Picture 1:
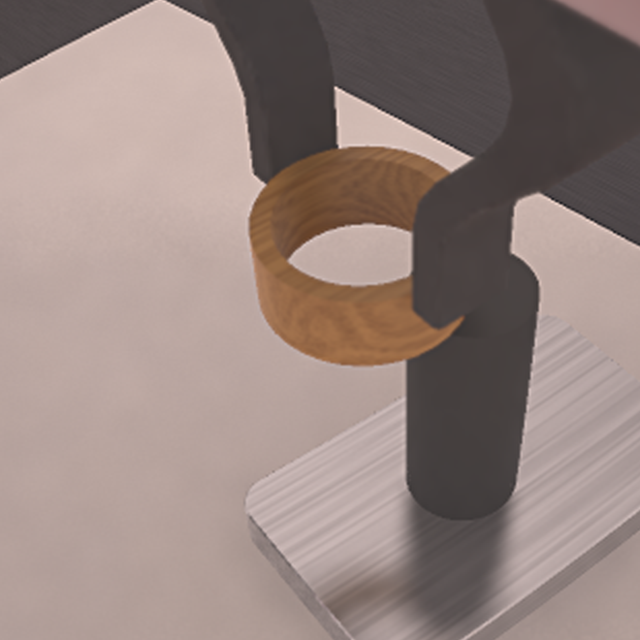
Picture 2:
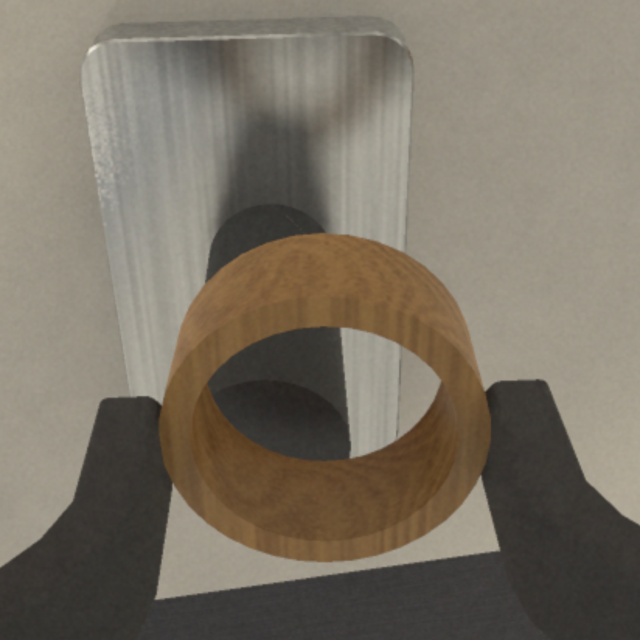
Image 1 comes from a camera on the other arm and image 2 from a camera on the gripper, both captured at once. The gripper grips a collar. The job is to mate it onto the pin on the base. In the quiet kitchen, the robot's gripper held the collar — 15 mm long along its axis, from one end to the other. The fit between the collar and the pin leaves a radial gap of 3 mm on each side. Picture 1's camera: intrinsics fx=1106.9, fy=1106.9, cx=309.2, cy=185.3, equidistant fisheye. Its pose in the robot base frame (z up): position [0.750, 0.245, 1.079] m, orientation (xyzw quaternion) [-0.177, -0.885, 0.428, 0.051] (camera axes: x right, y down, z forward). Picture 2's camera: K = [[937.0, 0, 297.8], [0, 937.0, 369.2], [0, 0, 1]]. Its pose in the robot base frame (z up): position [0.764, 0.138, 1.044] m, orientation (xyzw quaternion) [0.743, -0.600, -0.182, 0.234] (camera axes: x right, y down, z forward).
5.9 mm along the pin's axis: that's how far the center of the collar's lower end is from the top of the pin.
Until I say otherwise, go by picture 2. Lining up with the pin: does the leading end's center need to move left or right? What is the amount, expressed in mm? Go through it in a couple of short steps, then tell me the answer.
Leading end at (323, 367), pin at (266, 449)
Gap along the axis ≈ 5.9 mm
Pushed straight on, it lands at (322, 341)
Its miss has a component of 56.4 px right
Scale that way ≈ 7.41 px/mm
Offset = 56.4 / 7.41 = 7.6 mm
So: Left, 7.6 mm
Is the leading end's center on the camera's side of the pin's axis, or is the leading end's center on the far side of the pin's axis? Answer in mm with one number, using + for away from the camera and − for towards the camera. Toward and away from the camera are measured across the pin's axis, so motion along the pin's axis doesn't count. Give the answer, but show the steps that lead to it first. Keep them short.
Picture 2: leading end at (323, 367), pin at (266, 449)
Picture 1: leading end at (365, 284), pin at (473, 288)
Let g be the gap along the axis, d the offset away from picture 2's camera, and s the offset to the right in picture 2
s ≈ 7.6 mm
In picture 2 it looks -10.3 mm out along the axis: 0.63 g + 0.77 d - 0.04 s = -10.3
In picture 1 it looks -18.4 mm across the axis (right is positive): 0.74 d - 0.67 s = -18.4
Solving: g = 6.1 mm, d = -18.0 mm
So: -18.0
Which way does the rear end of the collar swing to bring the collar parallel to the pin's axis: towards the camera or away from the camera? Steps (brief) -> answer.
If it were straight, the collar would be seen about 34° from end-on
It's seen about 33° from end-on
Its rear end leans 34 - 33 = 1° towards the camera, so its leading end points away from the camera
So: Away
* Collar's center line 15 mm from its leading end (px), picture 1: (362, 219)
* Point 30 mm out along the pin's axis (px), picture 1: (480, 153)
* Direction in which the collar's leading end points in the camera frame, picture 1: [0.07, 0.75, 0.66]
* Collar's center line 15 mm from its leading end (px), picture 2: (324, 440)
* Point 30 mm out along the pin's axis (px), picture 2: (261, 616)
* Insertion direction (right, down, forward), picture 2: [-0.01, -0.57, 0.82]
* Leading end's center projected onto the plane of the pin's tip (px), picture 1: (366, 308)
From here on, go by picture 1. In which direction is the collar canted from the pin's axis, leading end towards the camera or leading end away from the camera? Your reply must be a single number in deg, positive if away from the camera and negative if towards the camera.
2
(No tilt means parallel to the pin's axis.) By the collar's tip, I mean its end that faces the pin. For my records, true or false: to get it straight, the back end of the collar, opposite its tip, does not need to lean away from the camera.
False
